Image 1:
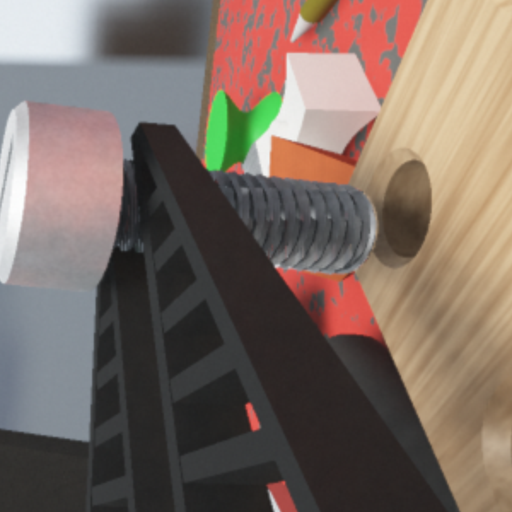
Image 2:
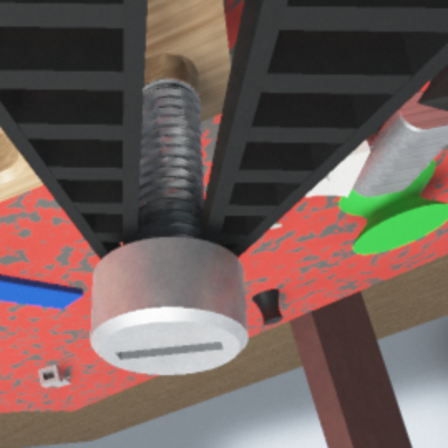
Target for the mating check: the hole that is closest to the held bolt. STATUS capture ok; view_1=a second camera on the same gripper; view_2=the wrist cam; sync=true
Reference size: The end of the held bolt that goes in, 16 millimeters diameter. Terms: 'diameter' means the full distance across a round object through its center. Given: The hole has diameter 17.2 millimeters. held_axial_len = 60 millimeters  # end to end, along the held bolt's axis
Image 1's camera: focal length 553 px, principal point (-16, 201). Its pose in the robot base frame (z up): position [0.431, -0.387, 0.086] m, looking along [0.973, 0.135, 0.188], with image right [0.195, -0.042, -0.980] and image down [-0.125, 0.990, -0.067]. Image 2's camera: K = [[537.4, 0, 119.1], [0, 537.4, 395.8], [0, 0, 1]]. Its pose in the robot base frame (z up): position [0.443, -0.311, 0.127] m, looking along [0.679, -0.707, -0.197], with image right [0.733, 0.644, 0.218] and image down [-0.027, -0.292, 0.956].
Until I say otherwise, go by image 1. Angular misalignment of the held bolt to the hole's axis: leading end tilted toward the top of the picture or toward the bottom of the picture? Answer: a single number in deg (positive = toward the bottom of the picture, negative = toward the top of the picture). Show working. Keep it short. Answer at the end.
Leading end at (345, 230)
50 mm back along its center line: (63, 198)
If it were straight, that would be at (57, 210)
The difference has a component of 13.1 px toward the top of the picture
At about 5.56 px/mm, that's 13.1 / 5.56 = 2.4 mm
Its back end leans asin(2.4 / 50) = 3° that way, so its leading end points toward the bottom of the picture
Final answer: 3
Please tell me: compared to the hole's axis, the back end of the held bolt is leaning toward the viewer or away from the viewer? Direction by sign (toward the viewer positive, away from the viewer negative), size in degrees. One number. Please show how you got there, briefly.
If it were straight, the held bolt would be seen about 68° from end-on
It's seen about 53° from end-on
Its back end leans 68 - 53 = 15° toward the viewer, so its leading end points away from the viewer
Final answer: 15
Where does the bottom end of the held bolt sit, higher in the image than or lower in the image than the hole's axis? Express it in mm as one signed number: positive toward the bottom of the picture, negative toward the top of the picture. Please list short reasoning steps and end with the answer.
Leading end at (345, 230), hole at (395, 208)
Gap along the axis ≈ 8.9 mm
Pushed straight in, it lands at (402, 234)
Its miss has a component of 25.6 px toward the bottom of the picture
Scale that way ≈ 5.76 px/mm
Offset = 25.6 / 5.76 = 4.4 mm
Final answer: 4.4
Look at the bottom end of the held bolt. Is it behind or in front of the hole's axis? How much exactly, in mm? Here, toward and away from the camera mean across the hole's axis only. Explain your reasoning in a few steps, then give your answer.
Image 1: leading end at (345, 230), hole at (395, 208)
Image 2: leading end at (166, 105), hole at (155, 90)
Let g be the gap along the axis, d the offset away from image 1's camera, and s the offset downward in image 1
s ≈ 4.4 mm
In image 1 it looks 6.7 mm out along the axis: 0.9 g + 0.43 d - 0.01 s = 6.7
In image 2 it looks 1.4 mm across the axis (right is positive): 0.66 d + 0.76 s = 1.4
Solving: g = 8.9 mm, d = -2.9 mm
Final answer: In front, 2.9 mm
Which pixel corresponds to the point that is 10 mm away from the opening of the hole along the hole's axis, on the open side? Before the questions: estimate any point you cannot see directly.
(333, 204)
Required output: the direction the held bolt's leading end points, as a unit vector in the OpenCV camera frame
[0.99, 0.11, 0.06]
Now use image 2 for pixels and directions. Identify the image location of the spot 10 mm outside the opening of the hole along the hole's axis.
(164, 126)
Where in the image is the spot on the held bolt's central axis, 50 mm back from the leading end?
(168, 303)
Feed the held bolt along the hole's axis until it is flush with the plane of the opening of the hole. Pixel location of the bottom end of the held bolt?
(157, 72)
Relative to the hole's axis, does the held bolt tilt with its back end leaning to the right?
No
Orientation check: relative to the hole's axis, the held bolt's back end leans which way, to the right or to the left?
Left
